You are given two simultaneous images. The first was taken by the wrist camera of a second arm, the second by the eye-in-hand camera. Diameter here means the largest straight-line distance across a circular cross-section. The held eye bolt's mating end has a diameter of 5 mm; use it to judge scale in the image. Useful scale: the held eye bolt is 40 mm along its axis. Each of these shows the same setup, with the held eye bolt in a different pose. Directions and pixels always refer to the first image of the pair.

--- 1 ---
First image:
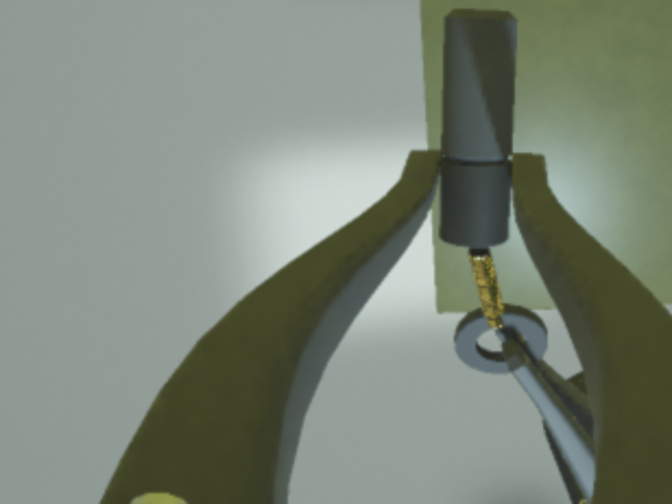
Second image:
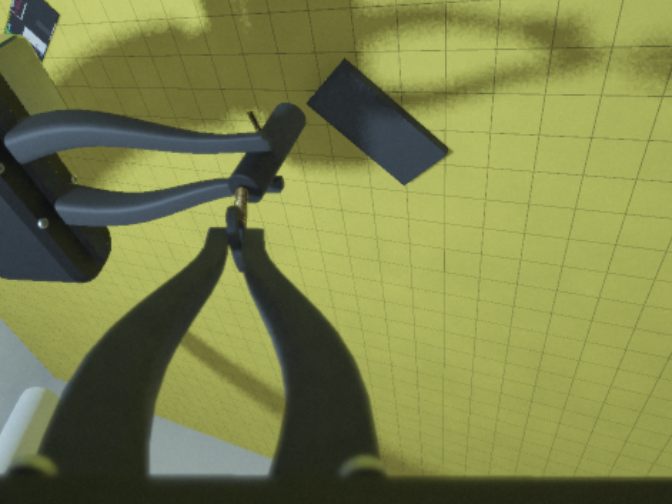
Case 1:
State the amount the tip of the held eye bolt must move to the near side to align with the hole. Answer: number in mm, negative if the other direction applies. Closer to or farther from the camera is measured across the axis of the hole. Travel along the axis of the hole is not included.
0

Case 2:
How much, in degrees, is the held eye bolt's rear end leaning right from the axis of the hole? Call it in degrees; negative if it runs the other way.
12

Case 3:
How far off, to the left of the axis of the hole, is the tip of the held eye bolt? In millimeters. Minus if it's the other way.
-1

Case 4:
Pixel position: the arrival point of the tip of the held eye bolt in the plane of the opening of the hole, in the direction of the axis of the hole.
(479, 238)

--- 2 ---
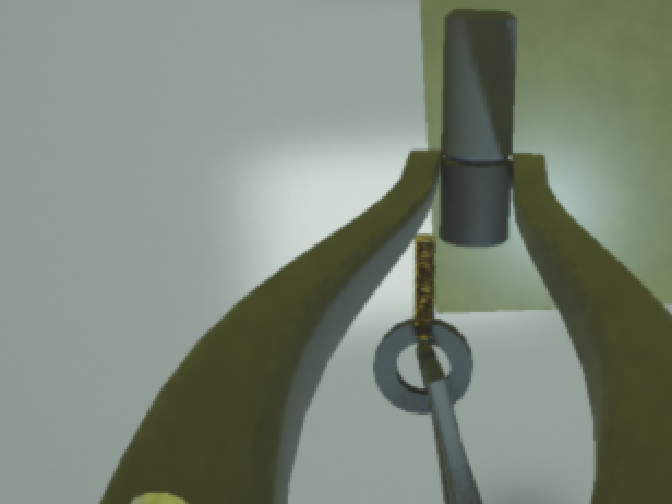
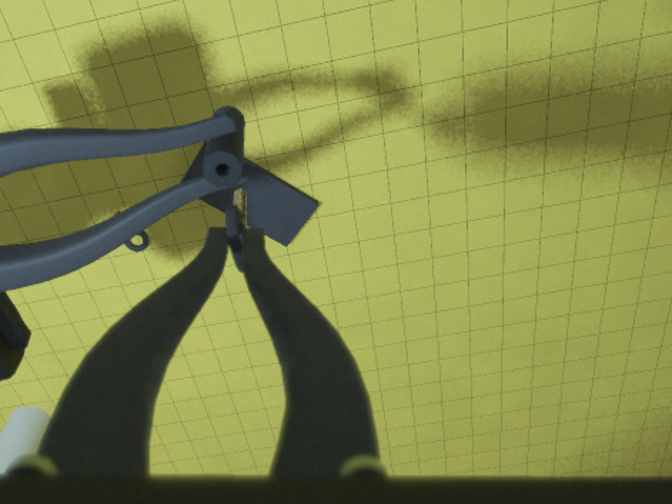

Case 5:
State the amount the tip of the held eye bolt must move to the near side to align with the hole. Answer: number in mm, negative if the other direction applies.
4

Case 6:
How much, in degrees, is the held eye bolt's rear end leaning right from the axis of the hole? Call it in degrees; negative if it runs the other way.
1

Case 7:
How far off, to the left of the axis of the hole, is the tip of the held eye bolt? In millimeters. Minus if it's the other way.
10

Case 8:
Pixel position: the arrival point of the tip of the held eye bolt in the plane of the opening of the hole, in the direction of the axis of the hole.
(424, 231)

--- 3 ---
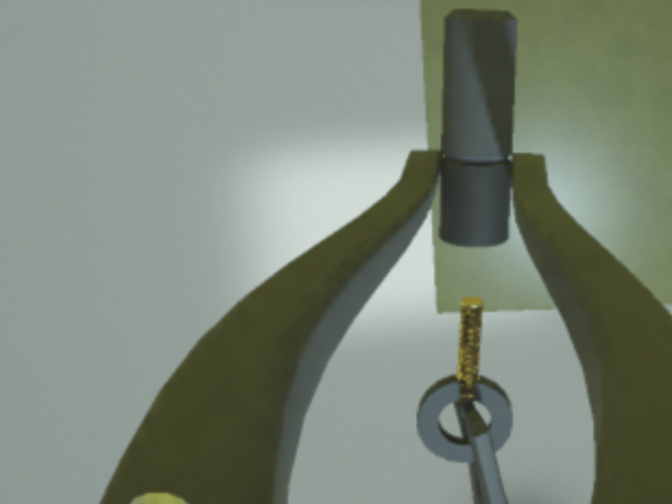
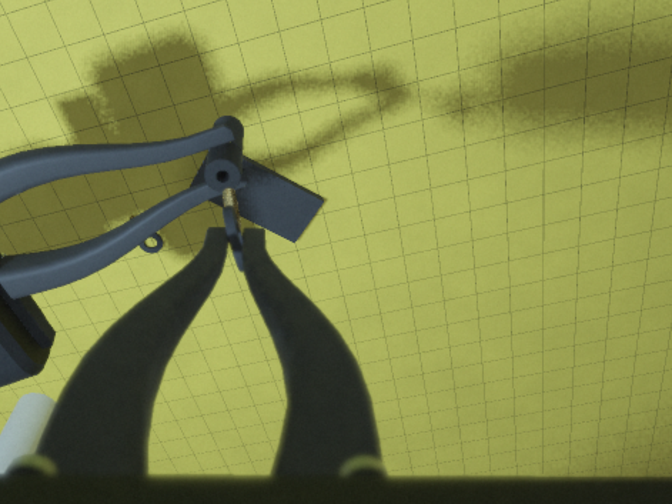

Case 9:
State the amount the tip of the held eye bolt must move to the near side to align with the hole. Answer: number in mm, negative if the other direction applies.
3

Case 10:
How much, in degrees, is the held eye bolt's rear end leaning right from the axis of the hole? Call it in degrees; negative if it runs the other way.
-2

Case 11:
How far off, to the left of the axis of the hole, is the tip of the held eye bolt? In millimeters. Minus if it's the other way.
0

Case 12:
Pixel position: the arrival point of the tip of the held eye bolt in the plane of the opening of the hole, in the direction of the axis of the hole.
(474, 234)

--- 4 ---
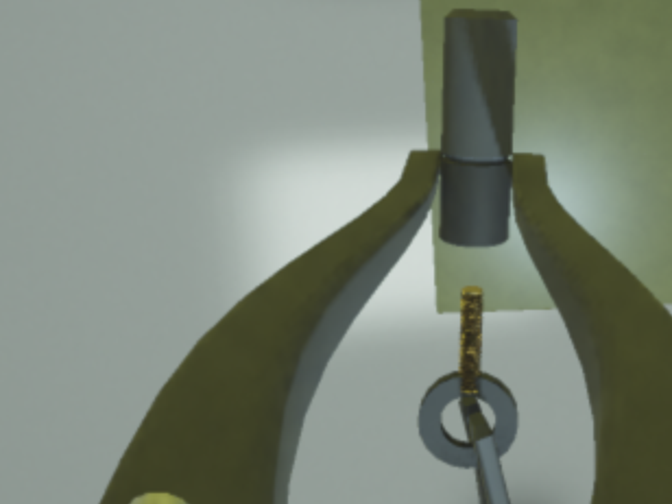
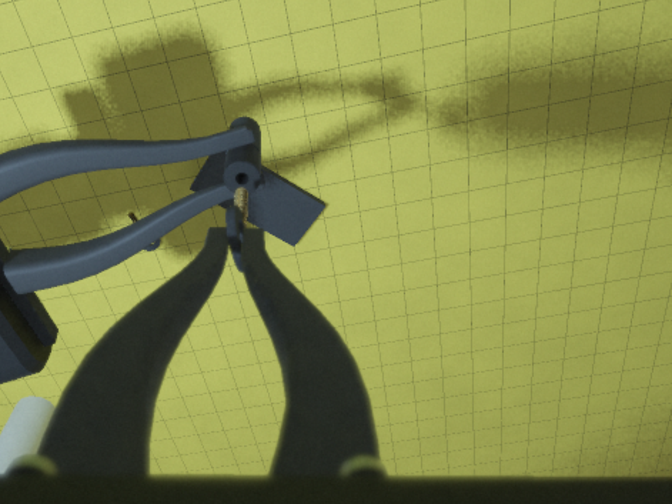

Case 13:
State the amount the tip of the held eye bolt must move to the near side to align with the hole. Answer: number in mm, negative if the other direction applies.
0

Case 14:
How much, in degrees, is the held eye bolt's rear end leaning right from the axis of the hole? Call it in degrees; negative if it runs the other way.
0

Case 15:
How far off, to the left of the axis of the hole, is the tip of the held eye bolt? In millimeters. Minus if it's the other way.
0

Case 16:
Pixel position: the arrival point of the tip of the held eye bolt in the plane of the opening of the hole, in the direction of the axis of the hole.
(473, 238)

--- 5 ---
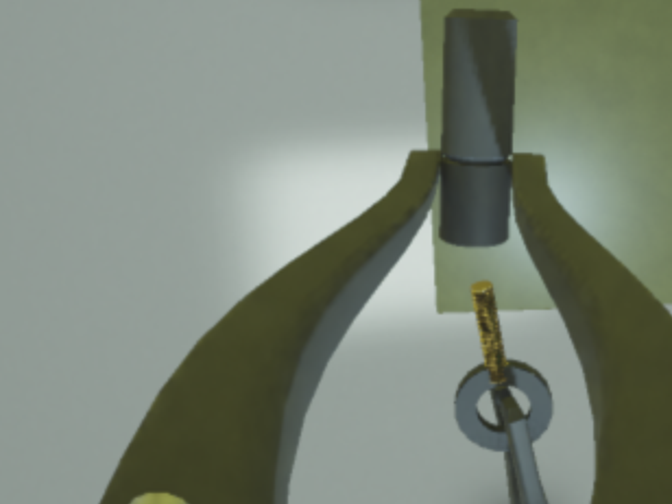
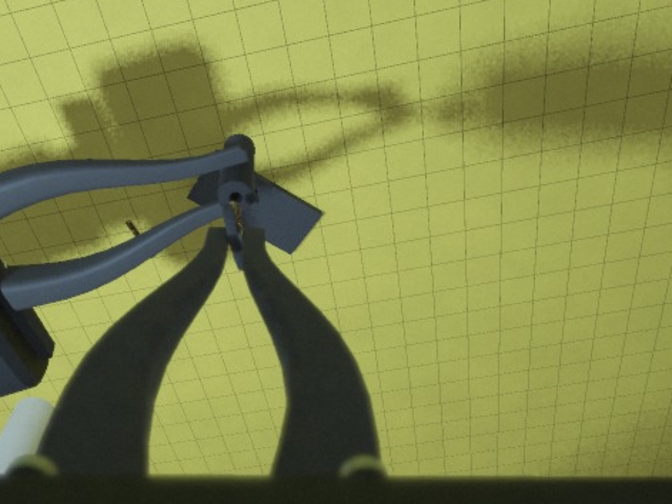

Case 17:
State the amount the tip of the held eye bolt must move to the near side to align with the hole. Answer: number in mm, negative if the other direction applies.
0

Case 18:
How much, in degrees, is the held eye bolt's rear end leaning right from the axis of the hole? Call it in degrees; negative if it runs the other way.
11

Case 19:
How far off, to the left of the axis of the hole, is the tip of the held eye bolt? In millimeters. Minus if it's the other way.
-2

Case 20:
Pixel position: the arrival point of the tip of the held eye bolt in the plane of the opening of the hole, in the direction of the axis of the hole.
(482, 238)

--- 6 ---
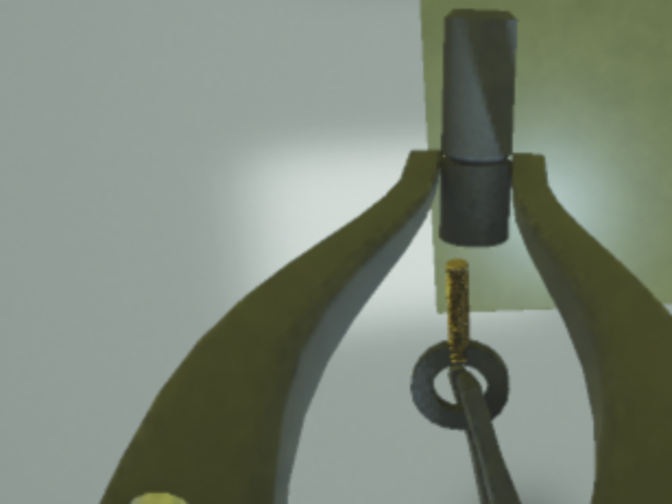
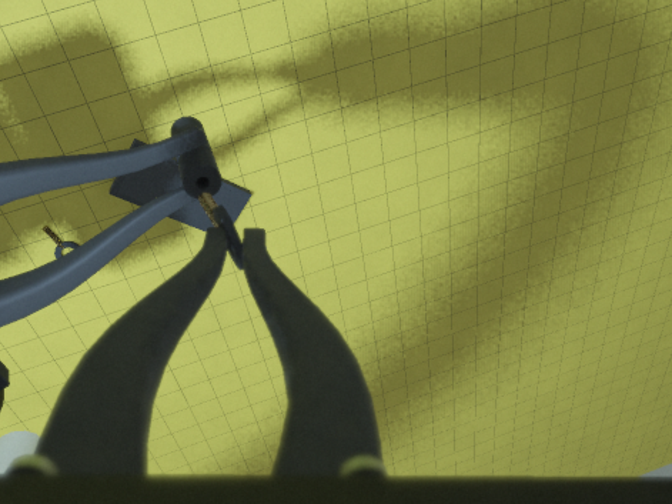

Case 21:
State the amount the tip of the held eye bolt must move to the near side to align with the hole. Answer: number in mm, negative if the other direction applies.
-1

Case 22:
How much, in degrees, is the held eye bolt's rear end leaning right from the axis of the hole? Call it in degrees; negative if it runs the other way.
3

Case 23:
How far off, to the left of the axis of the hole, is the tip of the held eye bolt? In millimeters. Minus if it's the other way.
3

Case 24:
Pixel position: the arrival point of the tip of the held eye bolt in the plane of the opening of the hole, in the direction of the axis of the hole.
(457, 239)
